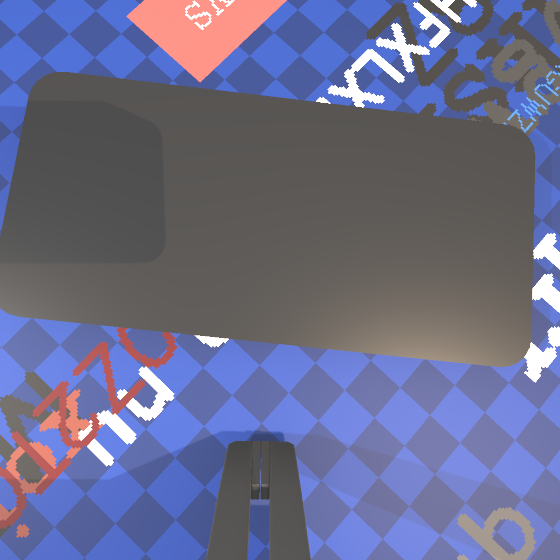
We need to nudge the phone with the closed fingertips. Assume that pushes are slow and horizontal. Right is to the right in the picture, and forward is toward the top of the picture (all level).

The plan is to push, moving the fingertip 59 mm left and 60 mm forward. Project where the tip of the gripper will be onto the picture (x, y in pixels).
[65, 240]

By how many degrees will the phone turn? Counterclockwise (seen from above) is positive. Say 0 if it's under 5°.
-16

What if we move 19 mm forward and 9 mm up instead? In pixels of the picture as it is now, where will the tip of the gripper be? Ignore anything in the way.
[261, 381]
